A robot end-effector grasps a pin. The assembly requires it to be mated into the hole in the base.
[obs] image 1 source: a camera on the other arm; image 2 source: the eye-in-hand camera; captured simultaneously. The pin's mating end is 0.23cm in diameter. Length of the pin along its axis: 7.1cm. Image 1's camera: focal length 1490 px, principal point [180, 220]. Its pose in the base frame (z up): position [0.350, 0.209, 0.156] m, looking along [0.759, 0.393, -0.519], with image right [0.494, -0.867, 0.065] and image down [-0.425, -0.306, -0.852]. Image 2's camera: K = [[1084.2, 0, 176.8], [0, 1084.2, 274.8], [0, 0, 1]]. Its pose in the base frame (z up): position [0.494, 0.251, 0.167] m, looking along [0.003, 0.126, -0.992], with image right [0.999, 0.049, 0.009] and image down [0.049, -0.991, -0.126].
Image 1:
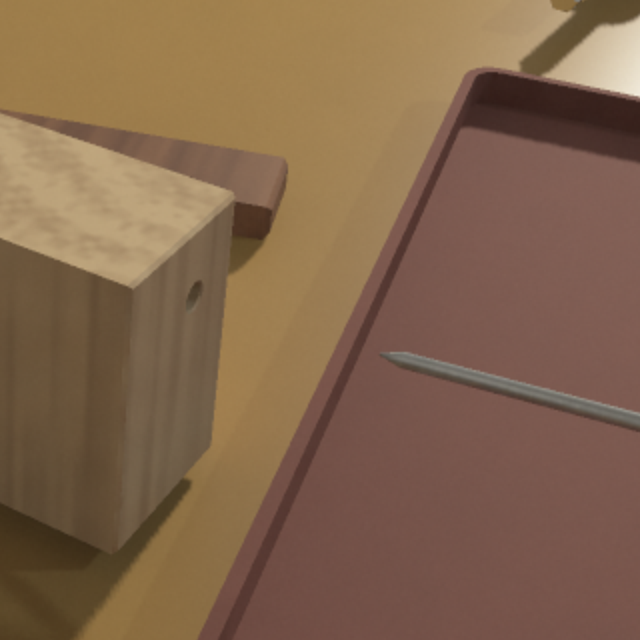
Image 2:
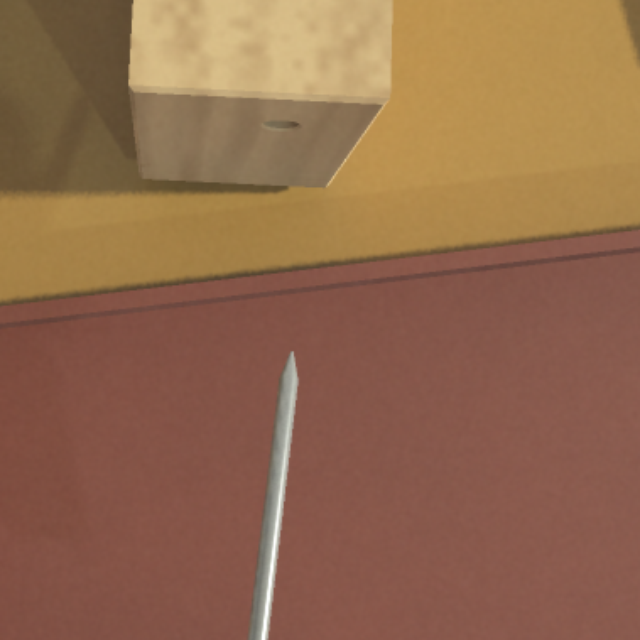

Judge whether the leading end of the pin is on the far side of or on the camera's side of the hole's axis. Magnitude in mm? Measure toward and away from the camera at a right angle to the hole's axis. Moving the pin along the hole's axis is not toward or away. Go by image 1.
Far side, 1.7 mm
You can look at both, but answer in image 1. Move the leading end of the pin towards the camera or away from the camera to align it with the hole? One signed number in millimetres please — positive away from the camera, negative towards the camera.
-1.7
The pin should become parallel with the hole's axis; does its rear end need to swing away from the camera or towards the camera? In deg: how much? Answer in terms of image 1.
Away, 11.2°
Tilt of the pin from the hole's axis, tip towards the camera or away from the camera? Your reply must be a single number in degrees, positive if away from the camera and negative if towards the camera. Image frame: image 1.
11.2
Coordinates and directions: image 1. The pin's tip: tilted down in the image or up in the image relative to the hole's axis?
Down
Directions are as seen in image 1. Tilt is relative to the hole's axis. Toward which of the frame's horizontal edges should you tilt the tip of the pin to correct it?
Toward the top edge
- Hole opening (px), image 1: [194, 296]
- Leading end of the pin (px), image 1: [380, 354]
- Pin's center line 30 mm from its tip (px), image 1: [594, 410]
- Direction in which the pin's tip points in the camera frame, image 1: [-0.81, -0.18, 0.56]
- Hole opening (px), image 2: [281, 126]
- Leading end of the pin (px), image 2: [291, 351]
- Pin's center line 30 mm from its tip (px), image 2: [260, 613]
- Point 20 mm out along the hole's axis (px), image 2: [275, 288]
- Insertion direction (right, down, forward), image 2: [0.05, -0.99, 0.13]
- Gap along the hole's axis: 27.4 mm
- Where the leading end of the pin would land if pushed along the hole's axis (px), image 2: [299, 126]
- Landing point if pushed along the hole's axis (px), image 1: [202, 288]
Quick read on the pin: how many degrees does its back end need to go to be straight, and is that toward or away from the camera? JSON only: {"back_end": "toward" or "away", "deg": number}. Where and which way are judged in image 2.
{"back_end": "away", "deg": 11.3}
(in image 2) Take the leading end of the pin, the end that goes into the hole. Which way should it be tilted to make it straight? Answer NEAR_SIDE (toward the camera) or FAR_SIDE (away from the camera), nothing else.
NEAR_SIDE
